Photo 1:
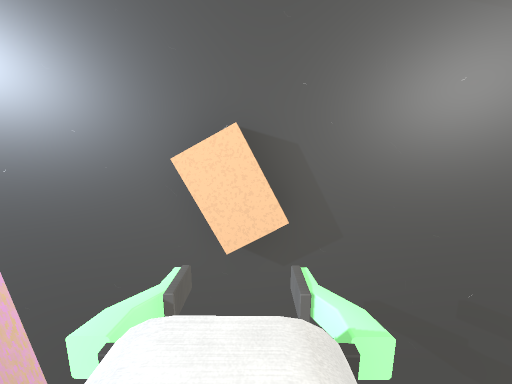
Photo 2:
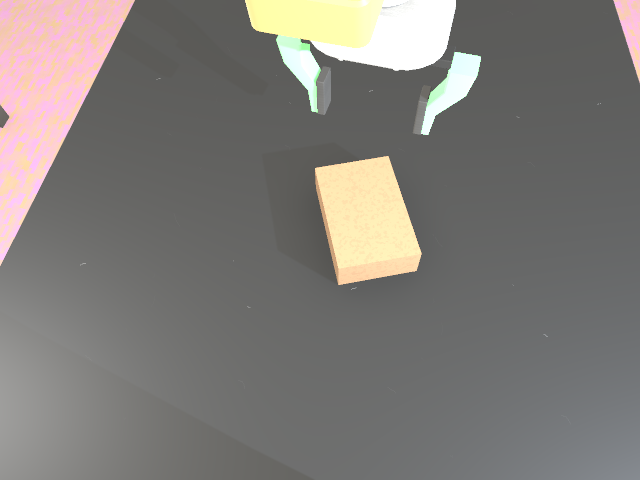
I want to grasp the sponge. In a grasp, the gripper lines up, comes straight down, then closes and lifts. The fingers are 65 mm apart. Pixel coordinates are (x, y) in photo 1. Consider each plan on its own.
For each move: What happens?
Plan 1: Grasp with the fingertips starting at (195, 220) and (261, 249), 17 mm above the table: It slips out as the fingers close.
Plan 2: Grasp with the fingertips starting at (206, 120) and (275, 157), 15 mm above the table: It slips out as the fingers close.
